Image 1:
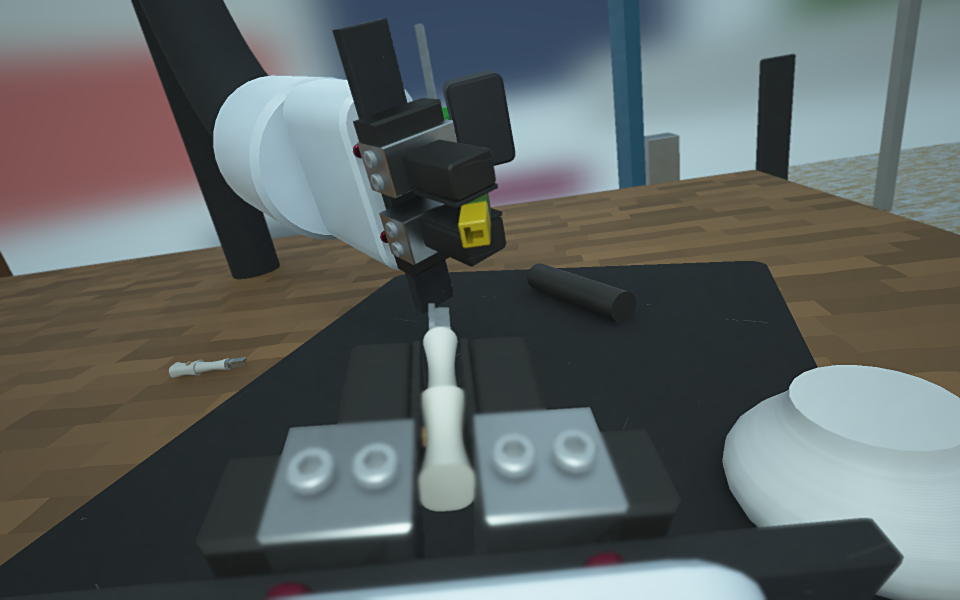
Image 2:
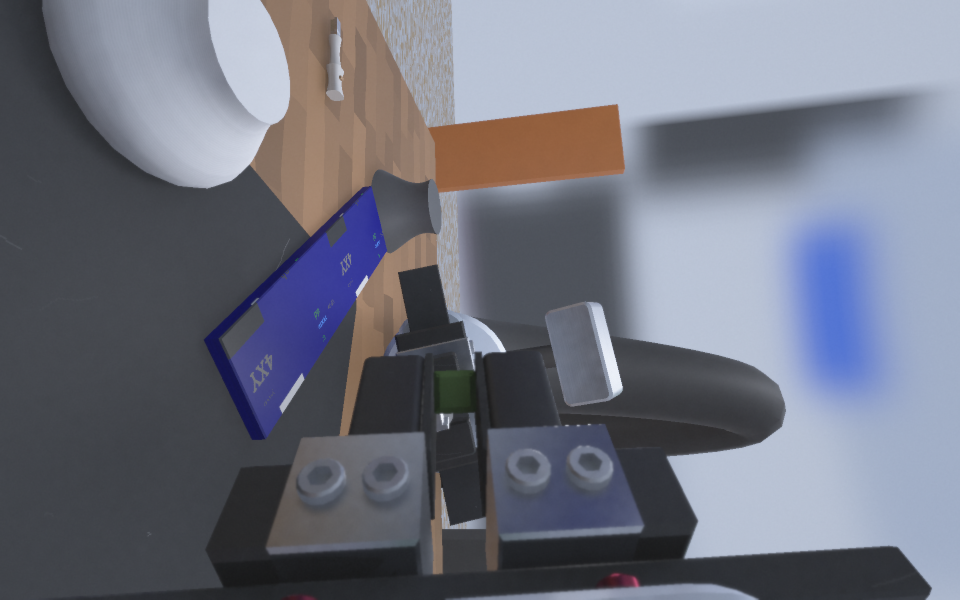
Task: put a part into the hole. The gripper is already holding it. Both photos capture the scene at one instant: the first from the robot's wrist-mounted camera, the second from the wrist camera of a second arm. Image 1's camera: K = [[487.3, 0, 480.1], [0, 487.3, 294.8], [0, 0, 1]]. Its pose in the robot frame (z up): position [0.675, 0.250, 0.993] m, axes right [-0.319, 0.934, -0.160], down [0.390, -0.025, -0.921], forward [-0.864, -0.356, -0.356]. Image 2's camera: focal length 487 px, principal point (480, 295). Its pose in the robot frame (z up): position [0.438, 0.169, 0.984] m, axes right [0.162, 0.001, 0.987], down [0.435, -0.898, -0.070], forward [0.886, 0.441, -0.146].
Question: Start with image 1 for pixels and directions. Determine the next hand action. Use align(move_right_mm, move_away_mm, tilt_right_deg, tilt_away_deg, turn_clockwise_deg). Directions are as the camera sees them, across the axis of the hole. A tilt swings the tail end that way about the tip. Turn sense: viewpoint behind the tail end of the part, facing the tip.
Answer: align(6.6, -7.2, -7, 2, -10)
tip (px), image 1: (438, 310)
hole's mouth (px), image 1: (474, 234)
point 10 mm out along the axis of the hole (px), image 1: (472, 251)
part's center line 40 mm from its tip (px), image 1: (444, 439)
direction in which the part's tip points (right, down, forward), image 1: [-0.10, -0.53, 0.84]
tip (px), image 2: (439, 422)
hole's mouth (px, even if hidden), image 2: (454, 392)
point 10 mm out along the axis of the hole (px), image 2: (454, 392)
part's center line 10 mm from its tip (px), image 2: (439, 416)
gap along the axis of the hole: 28.9 mm
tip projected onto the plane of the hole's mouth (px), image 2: (435, 430)
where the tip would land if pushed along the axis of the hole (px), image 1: (448, 253)
